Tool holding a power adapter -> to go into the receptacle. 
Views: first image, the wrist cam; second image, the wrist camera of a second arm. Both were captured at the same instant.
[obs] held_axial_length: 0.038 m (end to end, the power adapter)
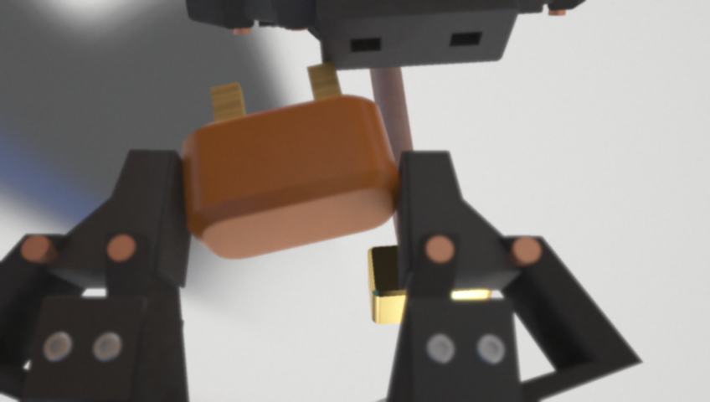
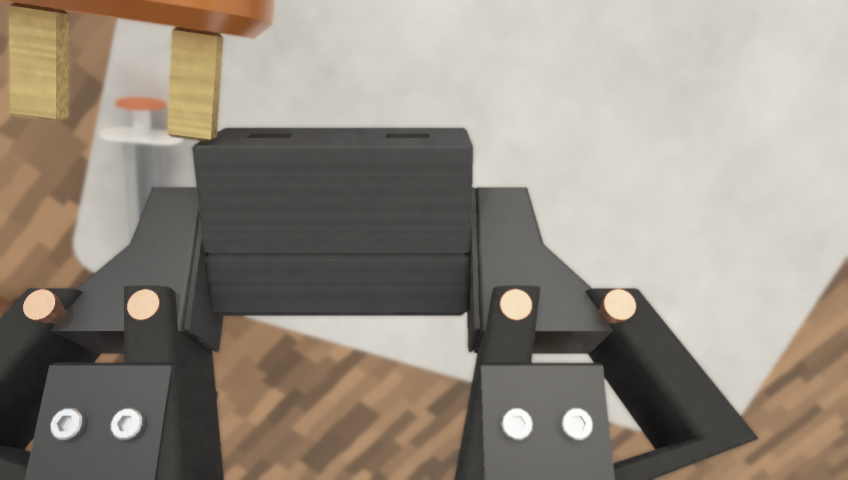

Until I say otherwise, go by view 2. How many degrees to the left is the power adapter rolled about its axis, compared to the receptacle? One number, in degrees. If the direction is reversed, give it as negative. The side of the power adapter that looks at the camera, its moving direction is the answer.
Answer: -4
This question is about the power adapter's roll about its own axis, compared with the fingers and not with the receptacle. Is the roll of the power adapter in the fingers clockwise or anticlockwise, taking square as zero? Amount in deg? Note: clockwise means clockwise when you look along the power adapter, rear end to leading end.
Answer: Anticlockwise, 4°
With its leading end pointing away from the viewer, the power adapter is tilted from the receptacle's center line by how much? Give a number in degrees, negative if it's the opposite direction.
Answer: -2
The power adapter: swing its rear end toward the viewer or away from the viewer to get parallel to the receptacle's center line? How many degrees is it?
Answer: Toward, 2°
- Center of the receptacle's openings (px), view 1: (415, 42)
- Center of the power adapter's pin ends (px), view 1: (273, 78)
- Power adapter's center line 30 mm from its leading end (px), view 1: (294, 190)
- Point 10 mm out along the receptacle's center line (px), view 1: (421, 79)
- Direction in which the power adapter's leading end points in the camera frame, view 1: [-0.21, -0.86, 0.46]
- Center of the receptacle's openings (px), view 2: (339, 135)
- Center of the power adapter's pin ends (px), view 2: (117, 128)
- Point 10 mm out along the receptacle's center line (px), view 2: (336, 71)
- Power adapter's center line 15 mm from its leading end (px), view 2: (119, 23)
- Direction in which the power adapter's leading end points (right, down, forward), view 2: [-0.14, 0.96, 0.25]
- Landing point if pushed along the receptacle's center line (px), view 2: (119, 143)
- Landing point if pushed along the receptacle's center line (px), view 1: (273, 70)
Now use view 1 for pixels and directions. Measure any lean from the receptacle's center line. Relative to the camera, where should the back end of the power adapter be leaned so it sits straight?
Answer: Away from the camera
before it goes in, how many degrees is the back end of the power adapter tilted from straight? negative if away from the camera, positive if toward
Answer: +4°
